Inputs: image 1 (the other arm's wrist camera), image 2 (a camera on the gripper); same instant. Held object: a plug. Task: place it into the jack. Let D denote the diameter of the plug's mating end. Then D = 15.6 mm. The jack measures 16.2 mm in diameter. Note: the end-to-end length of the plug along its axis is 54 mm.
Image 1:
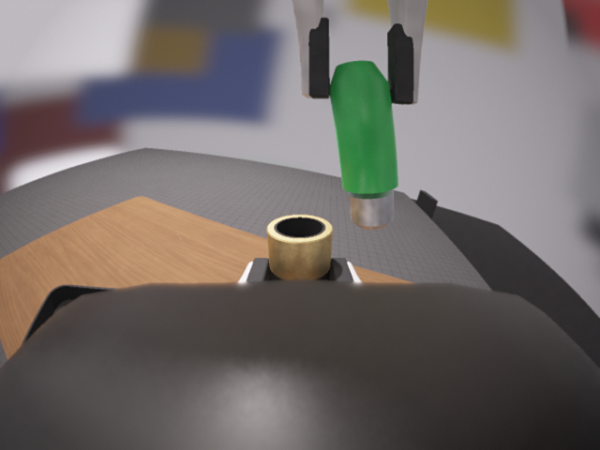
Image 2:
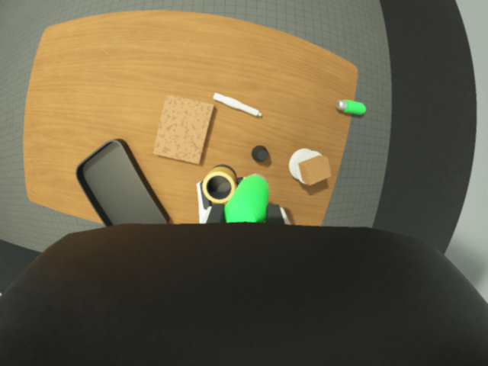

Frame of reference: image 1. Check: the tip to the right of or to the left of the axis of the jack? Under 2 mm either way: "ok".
right
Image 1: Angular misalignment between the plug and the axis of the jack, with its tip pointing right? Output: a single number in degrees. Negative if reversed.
9
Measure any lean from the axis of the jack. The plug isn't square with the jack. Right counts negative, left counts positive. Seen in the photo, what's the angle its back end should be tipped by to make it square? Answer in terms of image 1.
-9°
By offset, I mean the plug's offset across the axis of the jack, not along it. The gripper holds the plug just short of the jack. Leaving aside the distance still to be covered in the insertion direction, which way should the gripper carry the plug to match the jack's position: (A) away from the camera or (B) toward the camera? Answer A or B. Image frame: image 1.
B
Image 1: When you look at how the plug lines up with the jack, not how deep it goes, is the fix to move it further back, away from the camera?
No
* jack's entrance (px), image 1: [299, 226]
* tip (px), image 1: [372, 223]
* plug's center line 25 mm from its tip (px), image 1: [367, 152]
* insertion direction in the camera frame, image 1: [0.00, 0.91, 0.41]
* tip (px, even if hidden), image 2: [256, 183]
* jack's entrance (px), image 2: [218, 187]
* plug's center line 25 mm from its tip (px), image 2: [251, 197]
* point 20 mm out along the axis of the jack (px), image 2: [213, 198]
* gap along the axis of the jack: 1 mm
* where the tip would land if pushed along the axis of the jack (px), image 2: [256, 183]
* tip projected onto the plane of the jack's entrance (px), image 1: [372, 225]
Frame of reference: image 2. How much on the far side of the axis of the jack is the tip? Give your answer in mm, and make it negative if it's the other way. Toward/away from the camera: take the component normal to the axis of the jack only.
-7
